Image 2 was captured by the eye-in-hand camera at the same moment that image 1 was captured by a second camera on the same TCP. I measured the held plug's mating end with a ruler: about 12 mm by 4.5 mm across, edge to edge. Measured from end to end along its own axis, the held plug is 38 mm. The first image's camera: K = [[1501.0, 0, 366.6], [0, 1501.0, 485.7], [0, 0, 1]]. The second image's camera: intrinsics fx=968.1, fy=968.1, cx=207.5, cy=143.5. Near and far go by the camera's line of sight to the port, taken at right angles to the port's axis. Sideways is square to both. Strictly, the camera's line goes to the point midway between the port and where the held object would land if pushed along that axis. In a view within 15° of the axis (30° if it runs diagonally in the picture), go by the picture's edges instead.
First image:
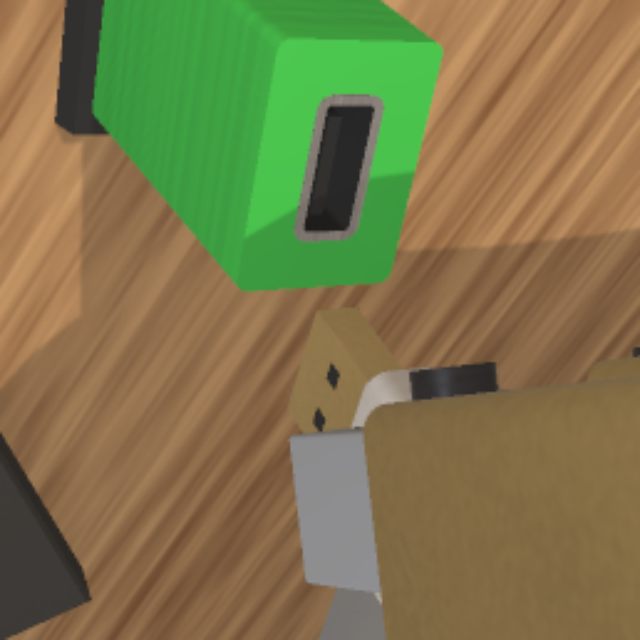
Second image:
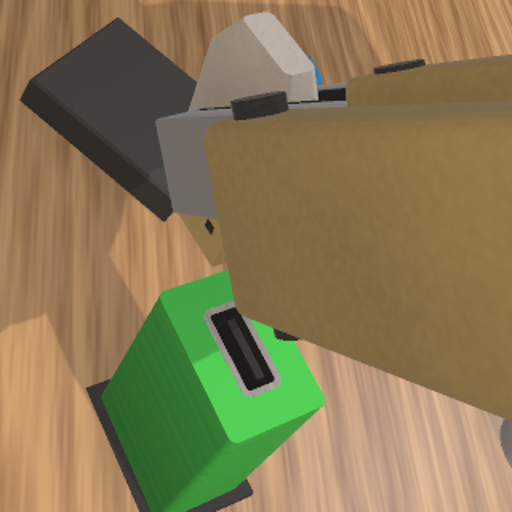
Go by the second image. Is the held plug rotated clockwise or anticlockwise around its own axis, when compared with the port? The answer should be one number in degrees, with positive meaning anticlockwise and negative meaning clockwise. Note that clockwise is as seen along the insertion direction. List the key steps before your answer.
Across its tip, its midline runs from [185, 202] to [224, 264]
Matched to the port, that would run from [185, 202] to [224, 264]
So it's rolled about 0°
So: 0
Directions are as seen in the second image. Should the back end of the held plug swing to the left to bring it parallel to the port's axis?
No
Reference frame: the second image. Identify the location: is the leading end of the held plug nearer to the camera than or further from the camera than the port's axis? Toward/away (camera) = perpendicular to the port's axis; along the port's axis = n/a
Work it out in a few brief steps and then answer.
The second image: tip at [204, 232], port at [242, 347]
The first image: tip at [321, 357], port at [338, 169]
Let g be the gap along the axis, d the offset away from the second image's camera, and s the offset to the right in the second image
s ≈ -14.0 mm
In the second image it looks 9.5 mm out along the axis: 0.53 g + 0.85 d + 0.08 s = 9.5
In the first image it looks 10.7 mm out along the axis: 0.62 g - 0.28 d - 0.73 s = 10.7
Solving: g = 5.0 mm, d = 9.4 mm
So: Further
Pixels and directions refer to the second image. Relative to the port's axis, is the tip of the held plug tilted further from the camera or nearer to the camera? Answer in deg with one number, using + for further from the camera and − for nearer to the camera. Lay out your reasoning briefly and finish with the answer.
Tip at [204, 232]
30 mm back along its center line: [260, 89]
If it were straight, that would be at [276, 111]
The difference has a component of 10.6 px further from the camera
At about 5.7 px/mm, that's 10.6 / 5.7 = 1.9 mm
Its back end leans asin(1.9 / 30) = 4° that way, so its tip points nearer to the camera
So: -4
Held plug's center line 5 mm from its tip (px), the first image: [344, 391]
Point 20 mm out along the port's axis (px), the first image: [449, 275]
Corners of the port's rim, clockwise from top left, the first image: [327, 105], [375, 105], [348, 230], [302, 232]
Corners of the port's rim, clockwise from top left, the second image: [209, 315], [236, 306], [276, 380], [248, 392]
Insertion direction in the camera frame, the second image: [-0.30, 0.58, 0.76]
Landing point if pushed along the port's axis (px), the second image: [195, 249]
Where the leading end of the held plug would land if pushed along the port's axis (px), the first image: [298, 331]
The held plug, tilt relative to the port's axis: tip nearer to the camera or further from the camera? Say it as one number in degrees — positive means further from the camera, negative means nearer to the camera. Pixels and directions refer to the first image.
-5
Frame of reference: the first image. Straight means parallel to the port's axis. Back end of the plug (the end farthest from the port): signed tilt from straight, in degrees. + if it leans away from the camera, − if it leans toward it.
5°
